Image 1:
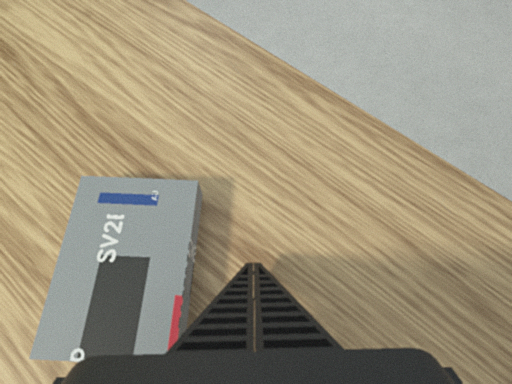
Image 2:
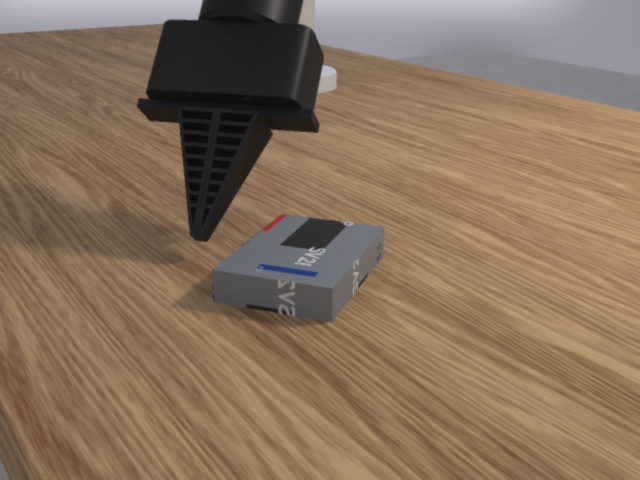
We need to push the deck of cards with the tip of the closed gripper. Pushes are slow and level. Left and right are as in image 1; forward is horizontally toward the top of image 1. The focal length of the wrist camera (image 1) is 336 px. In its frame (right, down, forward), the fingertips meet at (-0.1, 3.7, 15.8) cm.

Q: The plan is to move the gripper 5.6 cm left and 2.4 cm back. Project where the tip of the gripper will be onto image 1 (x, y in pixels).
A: (127, 325)

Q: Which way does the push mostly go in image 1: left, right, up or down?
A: left

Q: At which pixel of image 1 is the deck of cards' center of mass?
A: (128, 264)

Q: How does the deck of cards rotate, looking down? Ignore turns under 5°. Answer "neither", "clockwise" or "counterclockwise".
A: clockwise
